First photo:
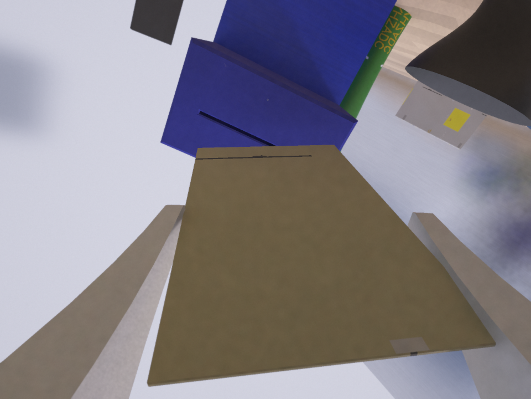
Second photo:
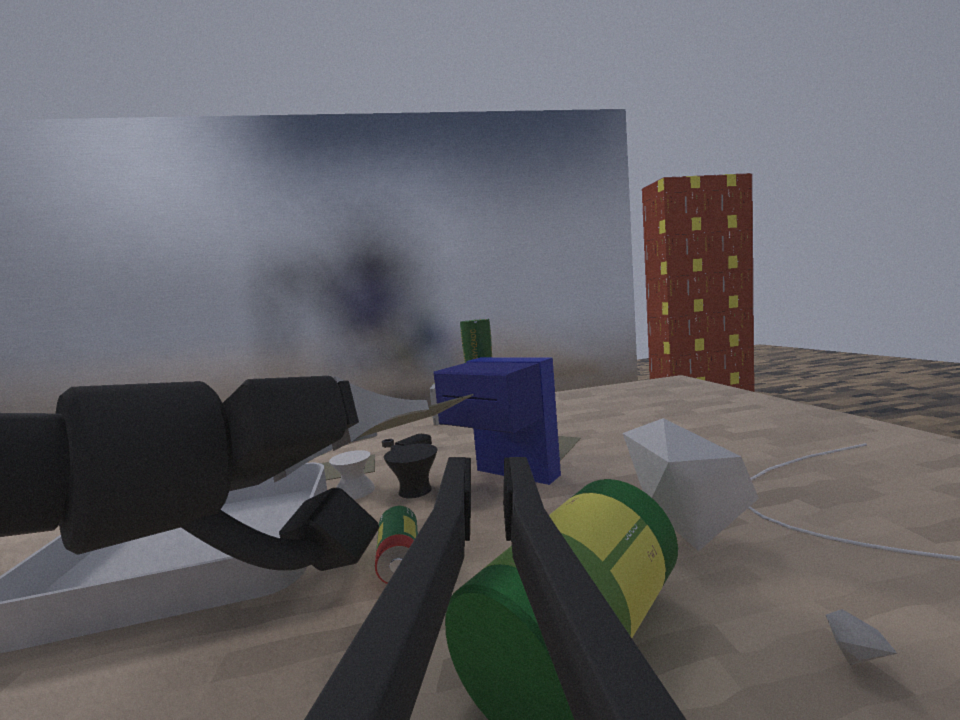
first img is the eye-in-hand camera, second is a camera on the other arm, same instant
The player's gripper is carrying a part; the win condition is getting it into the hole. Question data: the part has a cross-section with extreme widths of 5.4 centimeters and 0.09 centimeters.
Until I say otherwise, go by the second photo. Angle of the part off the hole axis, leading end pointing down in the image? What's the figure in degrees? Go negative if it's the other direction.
4

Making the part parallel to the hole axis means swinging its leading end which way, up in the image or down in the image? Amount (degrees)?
4° up

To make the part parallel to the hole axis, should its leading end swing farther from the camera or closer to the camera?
farther

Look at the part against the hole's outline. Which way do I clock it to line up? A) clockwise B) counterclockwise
A

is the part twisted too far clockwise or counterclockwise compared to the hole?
counterclockwise

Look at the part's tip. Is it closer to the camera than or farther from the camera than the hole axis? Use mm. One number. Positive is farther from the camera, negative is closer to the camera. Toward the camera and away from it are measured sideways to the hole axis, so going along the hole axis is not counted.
4.7

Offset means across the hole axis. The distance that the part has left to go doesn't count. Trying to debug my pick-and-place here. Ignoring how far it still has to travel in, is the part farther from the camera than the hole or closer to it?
Farther
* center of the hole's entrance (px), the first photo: (257, 139)
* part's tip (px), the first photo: (267, 147)
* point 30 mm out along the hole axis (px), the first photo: (252, 161)
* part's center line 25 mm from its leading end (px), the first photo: (277, 175)
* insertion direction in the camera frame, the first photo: [0.03, -0.44, 0.90]
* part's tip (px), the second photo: (453, 405)
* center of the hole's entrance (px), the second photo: (468, 398)
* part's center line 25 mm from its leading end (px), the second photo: (427, 412)
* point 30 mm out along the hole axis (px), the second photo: (443, 407)
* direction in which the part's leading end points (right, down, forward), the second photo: [0.72, -0.14, 0.68]
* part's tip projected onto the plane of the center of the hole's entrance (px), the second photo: (464, 400)
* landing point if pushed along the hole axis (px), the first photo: (268, 138)

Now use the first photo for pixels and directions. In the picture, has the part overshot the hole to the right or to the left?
It has overshot to the right.

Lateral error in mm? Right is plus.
4.8 mm
